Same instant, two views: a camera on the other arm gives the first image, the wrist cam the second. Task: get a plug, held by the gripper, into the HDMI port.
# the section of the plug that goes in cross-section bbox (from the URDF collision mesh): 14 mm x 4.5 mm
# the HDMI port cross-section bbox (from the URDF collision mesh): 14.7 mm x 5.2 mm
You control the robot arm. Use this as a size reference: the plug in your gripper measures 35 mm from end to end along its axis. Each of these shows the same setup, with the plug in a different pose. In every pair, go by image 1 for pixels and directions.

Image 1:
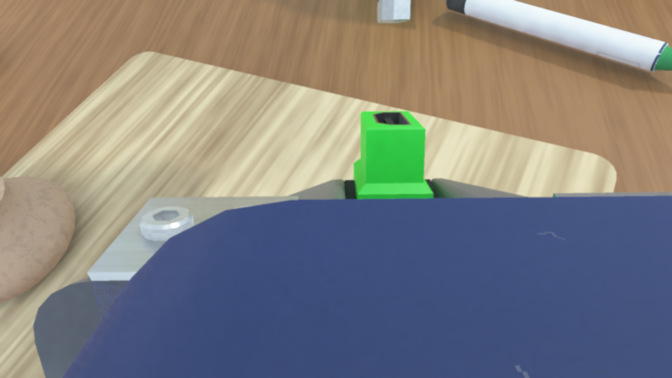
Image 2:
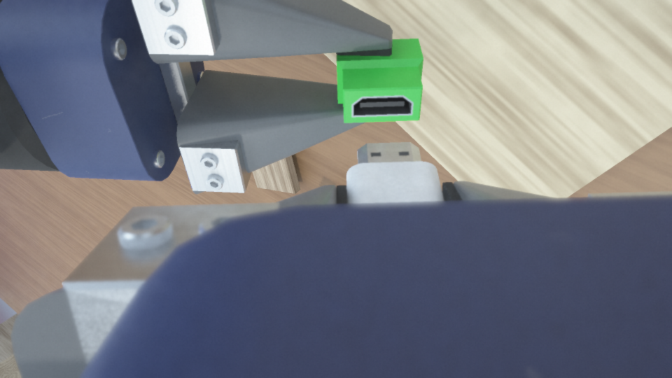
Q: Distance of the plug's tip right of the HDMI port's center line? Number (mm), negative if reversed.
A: 0.0
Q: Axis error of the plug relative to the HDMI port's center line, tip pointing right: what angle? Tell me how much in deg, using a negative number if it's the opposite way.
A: 0.0
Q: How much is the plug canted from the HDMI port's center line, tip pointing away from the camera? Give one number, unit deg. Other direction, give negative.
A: 0.0
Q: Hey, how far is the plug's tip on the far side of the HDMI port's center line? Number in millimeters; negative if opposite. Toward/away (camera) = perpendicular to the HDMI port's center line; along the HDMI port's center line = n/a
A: 0.0
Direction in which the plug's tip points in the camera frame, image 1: [0.01, 0.96, 0.29]
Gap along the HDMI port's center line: 17.4 mm

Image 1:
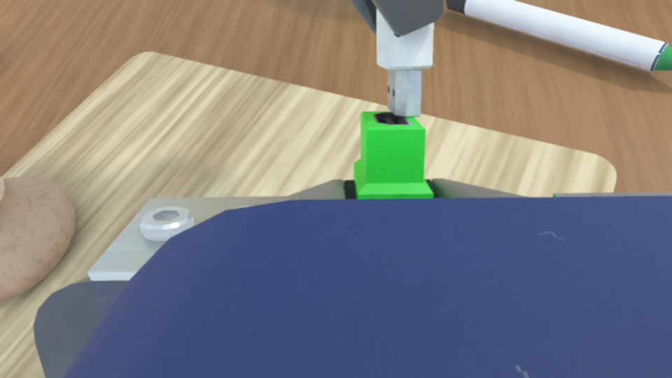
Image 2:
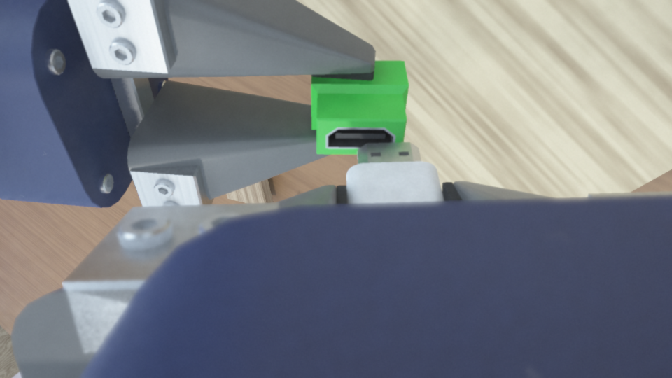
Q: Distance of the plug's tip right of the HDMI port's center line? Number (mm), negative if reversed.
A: 2.3
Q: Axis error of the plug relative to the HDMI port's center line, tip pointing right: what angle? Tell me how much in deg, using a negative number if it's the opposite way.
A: 0.8
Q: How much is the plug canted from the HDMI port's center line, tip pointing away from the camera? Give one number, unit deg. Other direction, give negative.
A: 0.1
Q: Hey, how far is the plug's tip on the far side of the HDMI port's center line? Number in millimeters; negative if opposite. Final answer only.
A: 6.7
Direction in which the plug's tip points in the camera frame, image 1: [0.03, 0.96, 0.29]
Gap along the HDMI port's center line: 0.2 mm

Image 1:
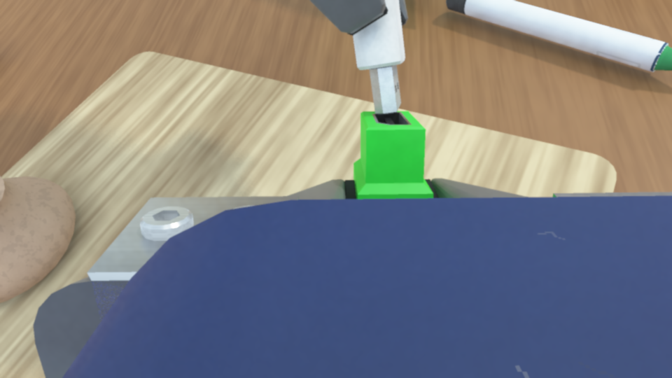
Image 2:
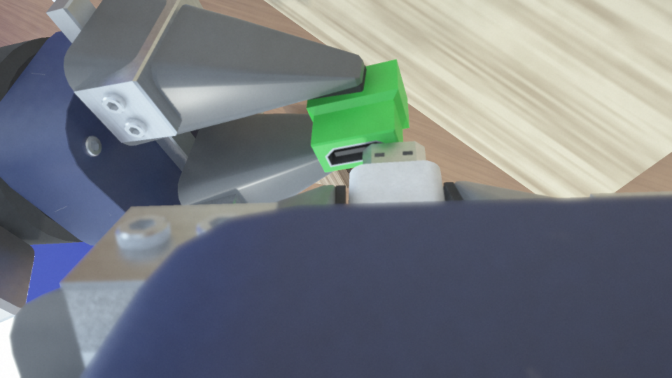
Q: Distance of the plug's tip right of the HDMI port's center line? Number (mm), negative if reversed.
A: -0.3
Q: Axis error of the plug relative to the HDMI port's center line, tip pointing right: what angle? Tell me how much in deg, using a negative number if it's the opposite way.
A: 8.1
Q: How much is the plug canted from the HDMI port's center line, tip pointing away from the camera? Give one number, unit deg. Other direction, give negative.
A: -1.0
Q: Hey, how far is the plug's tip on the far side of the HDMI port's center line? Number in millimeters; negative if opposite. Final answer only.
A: 8.3
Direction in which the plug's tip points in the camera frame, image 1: [0.15, 0.95, 0.26]
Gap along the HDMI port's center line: 0.5 mm

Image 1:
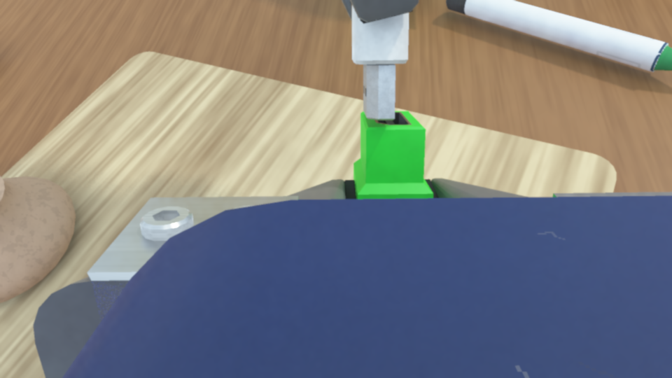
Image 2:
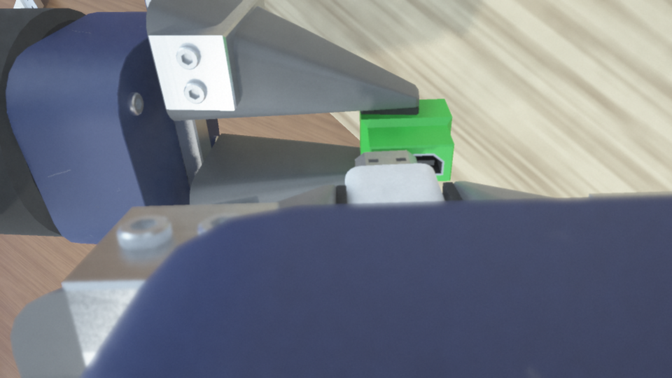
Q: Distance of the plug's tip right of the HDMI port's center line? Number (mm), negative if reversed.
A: -2.3
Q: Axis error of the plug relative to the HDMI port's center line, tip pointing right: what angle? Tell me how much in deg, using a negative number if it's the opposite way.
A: 0.3
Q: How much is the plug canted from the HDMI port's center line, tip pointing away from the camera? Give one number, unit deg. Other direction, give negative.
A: -1.5
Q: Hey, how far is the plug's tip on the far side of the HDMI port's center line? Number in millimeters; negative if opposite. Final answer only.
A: -6.6
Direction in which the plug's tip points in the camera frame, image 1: [0.02, 0.96, 0.27]
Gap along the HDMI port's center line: 1.6 mm

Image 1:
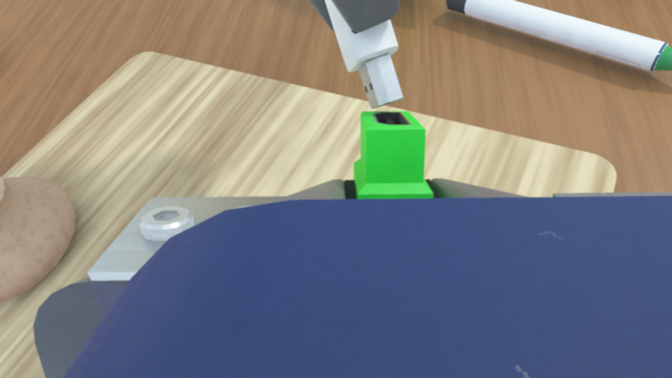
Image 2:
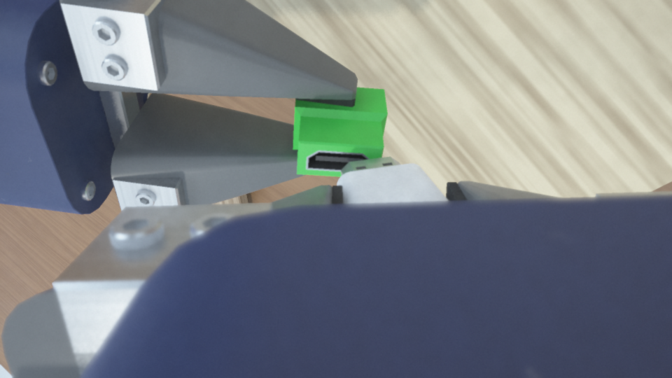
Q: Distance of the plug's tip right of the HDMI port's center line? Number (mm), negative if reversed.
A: -0.9
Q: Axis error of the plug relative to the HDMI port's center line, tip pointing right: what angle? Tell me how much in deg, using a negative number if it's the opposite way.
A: 18.6
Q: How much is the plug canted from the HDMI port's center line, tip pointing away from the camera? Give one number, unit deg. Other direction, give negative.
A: -7.3
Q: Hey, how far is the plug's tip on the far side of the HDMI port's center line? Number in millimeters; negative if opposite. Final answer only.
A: 7.1
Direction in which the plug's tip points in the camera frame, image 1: [0.32, 0.94, 0.13]
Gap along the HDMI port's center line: 1.6 mm
